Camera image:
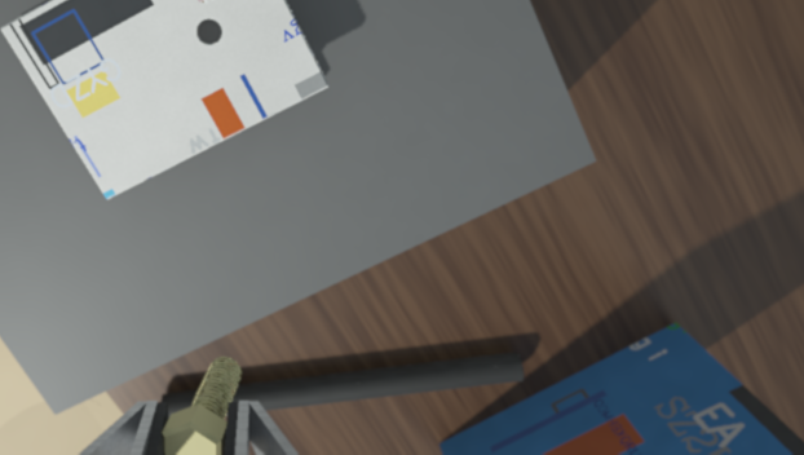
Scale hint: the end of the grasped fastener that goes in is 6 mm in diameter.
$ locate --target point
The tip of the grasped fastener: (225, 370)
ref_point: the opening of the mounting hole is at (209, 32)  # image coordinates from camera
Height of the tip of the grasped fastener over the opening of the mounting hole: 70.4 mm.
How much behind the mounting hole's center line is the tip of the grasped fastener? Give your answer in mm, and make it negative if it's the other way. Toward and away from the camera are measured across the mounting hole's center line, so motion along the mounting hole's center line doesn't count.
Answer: +50

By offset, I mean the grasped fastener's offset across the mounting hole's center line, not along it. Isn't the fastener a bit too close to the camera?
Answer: No

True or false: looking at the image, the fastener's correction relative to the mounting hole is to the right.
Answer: False

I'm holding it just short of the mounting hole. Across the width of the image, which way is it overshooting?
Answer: To the right.

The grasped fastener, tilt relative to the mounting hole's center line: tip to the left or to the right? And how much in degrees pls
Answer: right, 11°

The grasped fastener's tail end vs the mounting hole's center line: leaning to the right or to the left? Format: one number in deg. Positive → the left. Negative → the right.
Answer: +11
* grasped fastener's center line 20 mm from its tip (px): (195, 442)
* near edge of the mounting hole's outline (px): (211, 19)
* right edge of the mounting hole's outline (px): (222, 34)
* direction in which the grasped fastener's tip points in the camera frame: [0.19, -0.27, 0.95]
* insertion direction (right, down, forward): [0.00, -0.27, 0.96]
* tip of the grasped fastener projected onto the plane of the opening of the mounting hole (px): (239, 223)
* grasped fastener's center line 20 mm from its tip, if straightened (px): (219, 444)
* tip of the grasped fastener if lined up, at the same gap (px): (175, 84)
